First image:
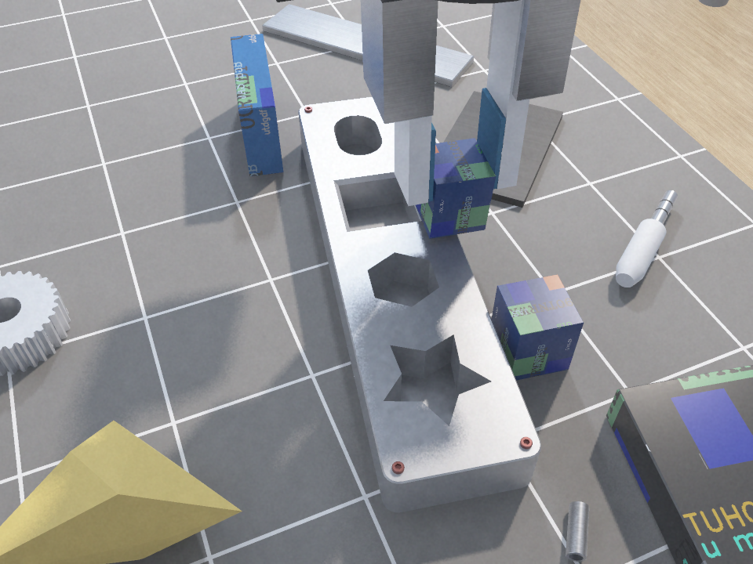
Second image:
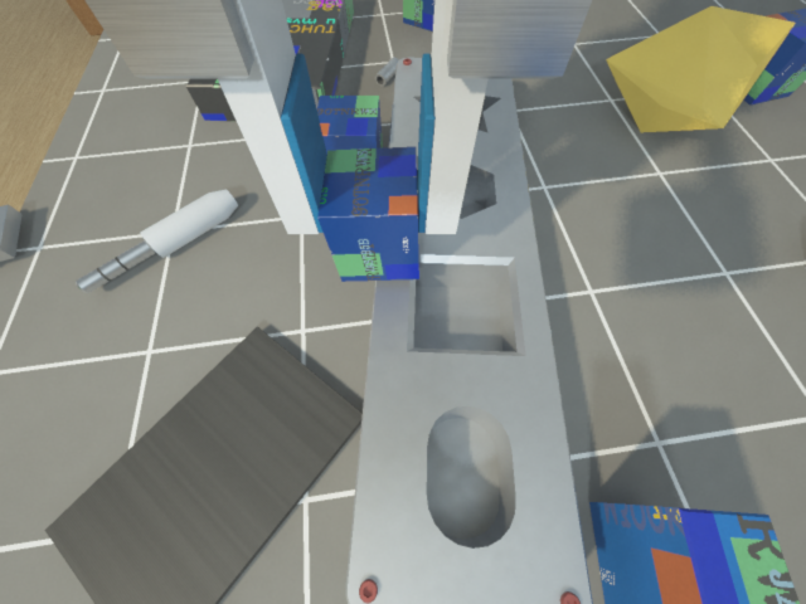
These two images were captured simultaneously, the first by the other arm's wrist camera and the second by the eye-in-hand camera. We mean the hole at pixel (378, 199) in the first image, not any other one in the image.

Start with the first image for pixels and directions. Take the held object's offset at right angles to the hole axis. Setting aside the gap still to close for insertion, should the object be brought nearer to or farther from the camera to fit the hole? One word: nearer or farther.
farther
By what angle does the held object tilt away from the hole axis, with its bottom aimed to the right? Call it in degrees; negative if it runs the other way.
-2
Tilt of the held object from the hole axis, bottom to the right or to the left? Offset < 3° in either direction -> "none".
none
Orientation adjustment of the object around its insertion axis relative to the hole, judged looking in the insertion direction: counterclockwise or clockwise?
clockwise
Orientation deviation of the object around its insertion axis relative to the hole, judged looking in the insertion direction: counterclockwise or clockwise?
counterclockwise
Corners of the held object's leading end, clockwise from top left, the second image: (347, 222), (417, 219), (419, 279), (341, 281)
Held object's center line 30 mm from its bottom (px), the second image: (370, 184)
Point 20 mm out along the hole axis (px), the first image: (378, 166)
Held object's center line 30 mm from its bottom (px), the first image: (456, 163)
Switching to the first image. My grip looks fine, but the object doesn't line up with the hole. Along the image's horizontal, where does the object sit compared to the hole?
To the right of it.
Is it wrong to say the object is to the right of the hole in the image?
No
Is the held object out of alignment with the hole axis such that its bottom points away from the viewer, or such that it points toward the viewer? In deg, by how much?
0°
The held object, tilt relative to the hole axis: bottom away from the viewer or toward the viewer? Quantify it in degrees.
0°
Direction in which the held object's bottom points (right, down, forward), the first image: [-0.04, 0.66, 0.75]
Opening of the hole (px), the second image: (464, 301)
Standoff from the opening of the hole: 1.9 mm
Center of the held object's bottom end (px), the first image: (448, 214)
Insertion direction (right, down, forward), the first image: [0.00, 0.67, 0.74]
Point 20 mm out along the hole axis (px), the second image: (473, 268)
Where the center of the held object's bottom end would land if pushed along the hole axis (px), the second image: (381, 252)
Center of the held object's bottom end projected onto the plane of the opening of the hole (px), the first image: (448, 217)
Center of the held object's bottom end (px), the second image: (381, 249)
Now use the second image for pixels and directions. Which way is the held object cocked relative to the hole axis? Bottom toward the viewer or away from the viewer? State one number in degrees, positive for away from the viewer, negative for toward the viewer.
-1
